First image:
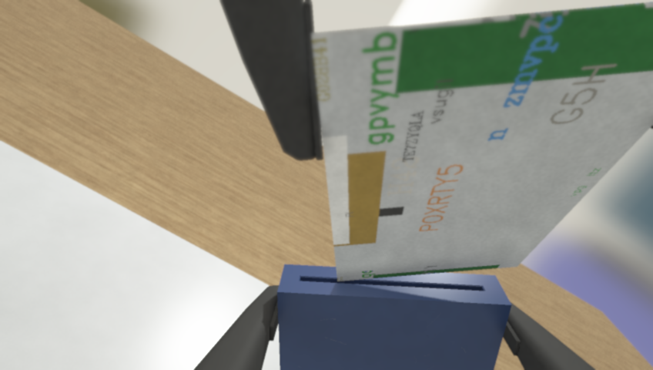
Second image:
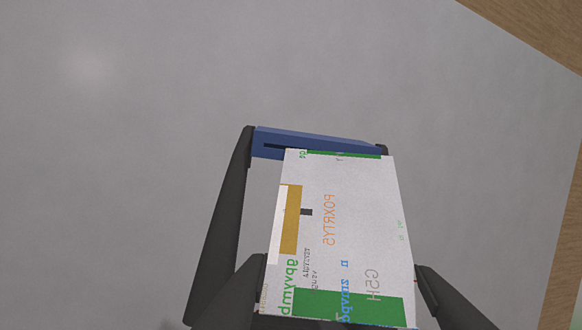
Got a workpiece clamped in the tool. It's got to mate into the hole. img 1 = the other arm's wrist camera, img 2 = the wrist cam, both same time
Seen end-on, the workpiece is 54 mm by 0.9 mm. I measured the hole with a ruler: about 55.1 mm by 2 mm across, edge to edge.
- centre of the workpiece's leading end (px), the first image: [426, 272]
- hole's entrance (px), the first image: [390, 283]
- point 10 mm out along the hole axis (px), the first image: [394, 255]
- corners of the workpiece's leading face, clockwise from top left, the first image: [341, 278], [511, 264], [512, 267], [342, 281]
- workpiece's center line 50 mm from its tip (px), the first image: [466, 182]
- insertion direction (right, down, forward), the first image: [-0.02, 0.91, 0.41]
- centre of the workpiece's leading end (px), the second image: [338, 152]
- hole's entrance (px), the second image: [316, 152]
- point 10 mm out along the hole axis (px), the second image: [319, 155]
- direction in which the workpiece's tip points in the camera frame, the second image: [0.09, -0.66, 0.74]
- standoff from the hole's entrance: 0.0031 m
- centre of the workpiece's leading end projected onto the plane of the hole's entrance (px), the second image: [337, 151]
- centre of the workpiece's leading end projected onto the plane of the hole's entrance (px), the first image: [425, 281]
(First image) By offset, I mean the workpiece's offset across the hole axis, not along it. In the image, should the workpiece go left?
Yes
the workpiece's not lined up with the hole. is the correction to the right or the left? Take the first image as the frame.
to the left
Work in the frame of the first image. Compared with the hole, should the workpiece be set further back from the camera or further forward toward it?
Further forward
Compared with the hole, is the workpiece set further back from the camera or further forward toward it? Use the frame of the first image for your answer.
Further back
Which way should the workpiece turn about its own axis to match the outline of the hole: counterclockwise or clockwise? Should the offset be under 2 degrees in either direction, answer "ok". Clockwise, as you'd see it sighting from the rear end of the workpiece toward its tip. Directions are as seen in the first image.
clockwise
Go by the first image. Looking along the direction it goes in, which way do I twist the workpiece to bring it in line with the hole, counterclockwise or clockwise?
Twist it 6° clockwise.
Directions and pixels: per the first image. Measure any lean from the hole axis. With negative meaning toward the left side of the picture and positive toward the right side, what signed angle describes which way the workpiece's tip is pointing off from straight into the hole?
-4°
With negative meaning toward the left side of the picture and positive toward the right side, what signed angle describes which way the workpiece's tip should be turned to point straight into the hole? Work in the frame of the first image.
+4°
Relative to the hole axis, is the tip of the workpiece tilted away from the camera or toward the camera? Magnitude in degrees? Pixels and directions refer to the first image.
away, 33 degrees
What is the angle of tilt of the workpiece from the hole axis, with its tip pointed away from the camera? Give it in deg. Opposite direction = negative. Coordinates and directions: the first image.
33
